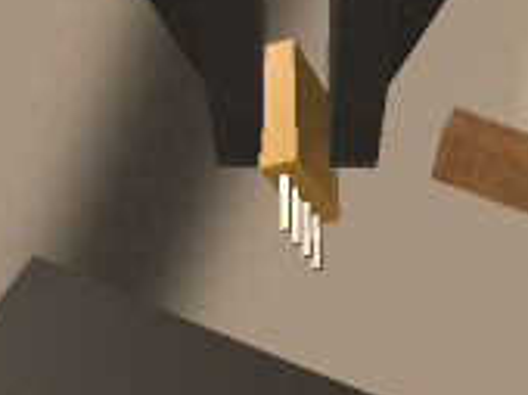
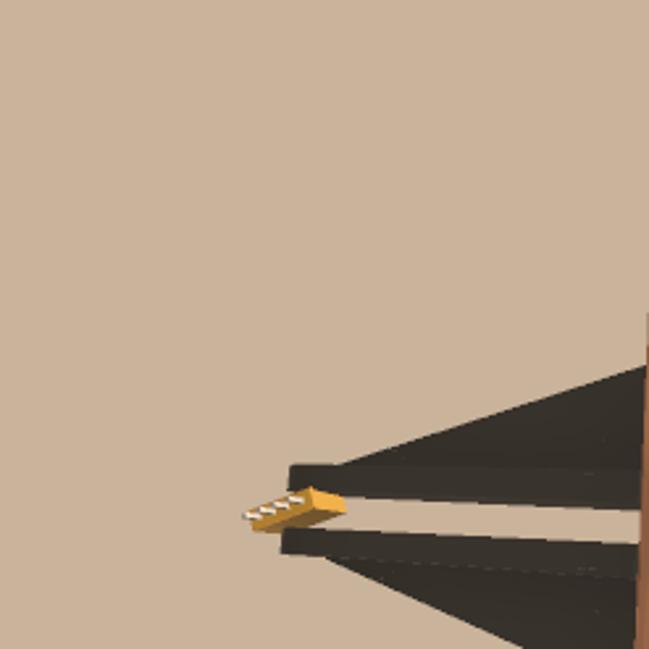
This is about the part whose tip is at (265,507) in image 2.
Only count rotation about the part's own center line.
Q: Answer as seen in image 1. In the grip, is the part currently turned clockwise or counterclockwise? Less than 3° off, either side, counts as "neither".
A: counterclockwise
